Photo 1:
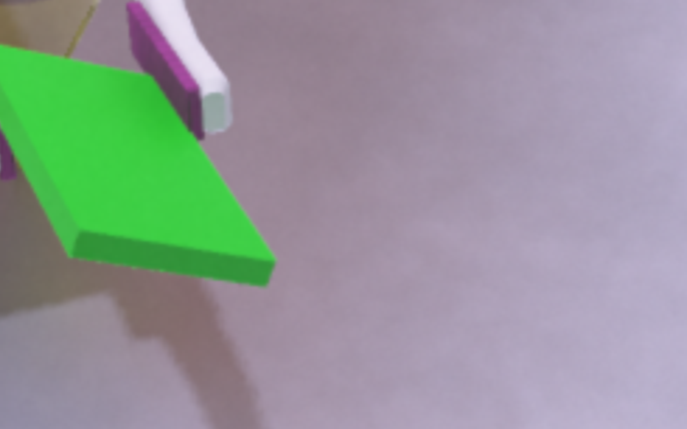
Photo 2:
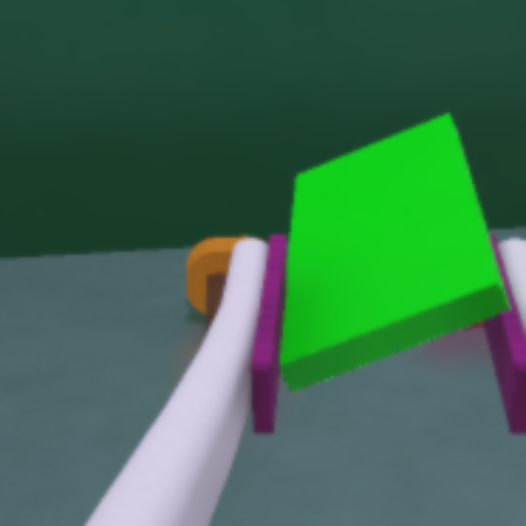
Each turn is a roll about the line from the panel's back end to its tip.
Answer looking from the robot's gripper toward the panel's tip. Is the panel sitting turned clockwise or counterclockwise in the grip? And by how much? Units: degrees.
23.7° counterclockwise
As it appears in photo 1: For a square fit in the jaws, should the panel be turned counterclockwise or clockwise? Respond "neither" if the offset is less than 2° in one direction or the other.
counterclockwise
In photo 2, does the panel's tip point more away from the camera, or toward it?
away
